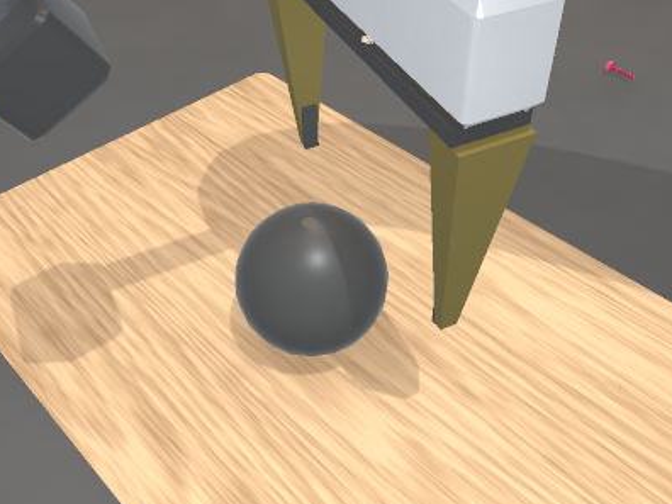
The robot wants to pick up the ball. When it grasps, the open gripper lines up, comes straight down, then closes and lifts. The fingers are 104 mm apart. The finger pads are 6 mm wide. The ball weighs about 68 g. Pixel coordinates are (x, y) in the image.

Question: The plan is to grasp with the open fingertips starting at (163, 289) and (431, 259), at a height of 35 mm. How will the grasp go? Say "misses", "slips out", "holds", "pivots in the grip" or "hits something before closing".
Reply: holds
